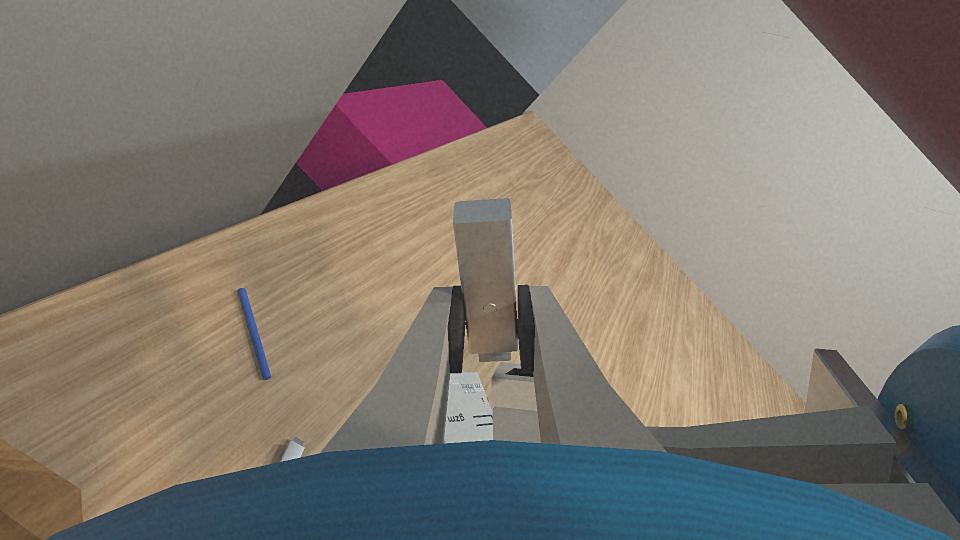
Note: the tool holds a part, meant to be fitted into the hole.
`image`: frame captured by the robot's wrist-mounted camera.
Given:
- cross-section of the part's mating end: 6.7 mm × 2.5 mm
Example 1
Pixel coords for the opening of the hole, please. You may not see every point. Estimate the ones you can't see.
(525, 372)

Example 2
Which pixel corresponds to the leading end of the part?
(495, 357)

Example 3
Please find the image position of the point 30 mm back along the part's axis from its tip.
(484, 237)

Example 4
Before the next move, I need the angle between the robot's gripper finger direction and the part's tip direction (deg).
78°

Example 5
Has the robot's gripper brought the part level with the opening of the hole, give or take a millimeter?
Yes

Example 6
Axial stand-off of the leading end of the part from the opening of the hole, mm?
1 mm

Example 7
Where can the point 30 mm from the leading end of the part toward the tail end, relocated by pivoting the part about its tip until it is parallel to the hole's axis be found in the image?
(491, 215)

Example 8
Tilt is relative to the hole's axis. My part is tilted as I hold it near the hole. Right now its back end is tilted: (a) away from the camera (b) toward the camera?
b

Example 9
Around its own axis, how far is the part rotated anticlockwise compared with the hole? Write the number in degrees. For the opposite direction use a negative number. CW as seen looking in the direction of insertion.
14

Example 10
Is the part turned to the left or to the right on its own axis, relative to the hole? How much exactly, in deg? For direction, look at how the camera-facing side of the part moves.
Right, 14°

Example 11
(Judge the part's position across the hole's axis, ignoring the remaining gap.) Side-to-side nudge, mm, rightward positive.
6 mm

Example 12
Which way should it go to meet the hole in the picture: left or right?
Right

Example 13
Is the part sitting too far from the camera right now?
Yes

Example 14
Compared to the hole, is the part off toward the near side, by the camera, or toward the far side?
Toward the far side, 6 mm.

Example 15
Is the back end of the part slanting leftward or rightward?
It slants leftward.

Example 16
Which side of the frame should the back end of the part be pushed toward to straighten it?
Right
